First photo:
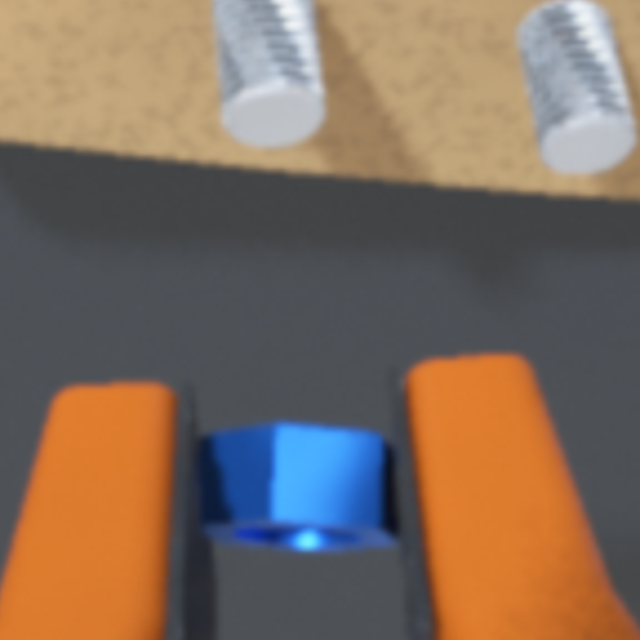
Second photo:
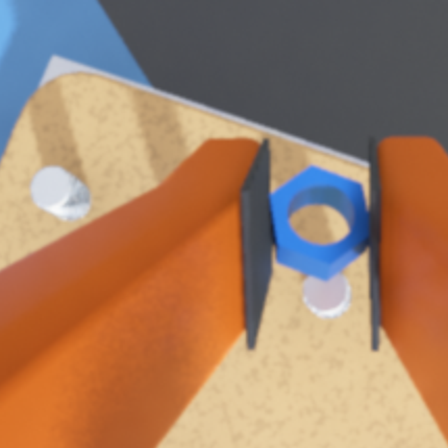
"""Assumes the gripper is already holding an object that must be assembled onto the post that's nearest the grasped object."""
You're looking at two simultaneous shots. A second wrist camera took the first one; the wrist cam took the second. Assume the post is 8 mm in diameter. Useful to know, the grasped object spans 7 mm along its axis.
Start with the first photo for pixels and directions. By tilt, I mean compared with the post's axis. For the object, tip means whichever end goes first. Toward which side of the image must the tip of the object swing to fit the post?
Left

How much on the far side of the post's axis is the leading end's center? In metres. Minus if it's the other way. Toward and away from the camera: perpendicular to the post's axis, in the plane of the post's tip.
+0.006

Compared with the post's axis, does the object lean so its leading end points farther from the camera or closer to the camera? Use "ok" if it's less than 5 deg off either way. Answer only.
Closer

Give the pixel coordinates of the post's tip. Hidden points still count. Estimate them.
[273, 119]

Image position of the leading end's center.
[302, 442]

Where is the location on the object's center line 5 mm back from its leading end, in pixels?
[298, 511]

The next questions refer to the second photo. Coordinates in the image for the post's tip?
[325, 290]

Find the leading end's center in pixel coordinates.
[317, 233]

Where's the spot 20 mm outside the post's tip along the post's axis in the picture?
[317, 277]

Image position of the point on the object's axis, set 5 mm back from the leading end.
[320, 219]

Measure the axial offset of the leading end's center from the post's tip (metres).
0.024

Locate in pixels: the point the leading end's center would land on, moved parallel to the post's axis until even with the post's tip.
[326, 256]

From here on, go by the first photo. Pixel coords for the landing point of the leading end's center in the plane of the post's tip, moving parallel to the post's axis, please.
[276, 161]

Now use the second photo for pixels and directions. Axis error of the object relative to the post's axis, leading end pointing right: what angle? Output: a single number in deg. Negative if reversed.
-8

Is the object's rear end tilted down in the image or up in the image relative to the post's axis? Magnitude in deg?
14 deg up

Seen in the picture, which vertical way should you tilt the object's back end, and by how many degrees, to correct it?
Down, 14°
